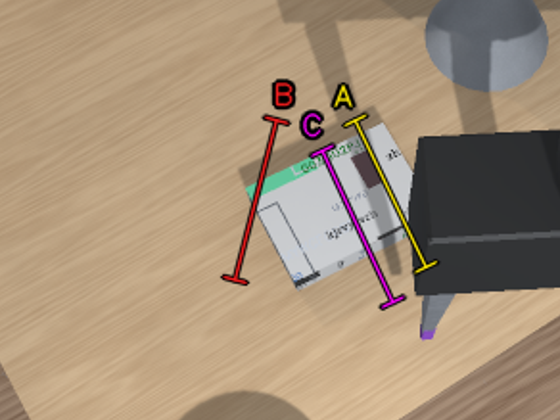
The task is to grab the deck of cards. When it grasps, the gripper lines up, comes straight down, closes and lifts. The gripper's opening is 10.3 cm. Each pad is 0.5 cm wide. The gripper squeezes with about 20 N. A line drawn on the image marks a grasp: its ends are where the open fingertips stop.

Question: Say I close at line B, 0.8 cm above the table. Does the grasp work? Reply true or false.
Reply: false
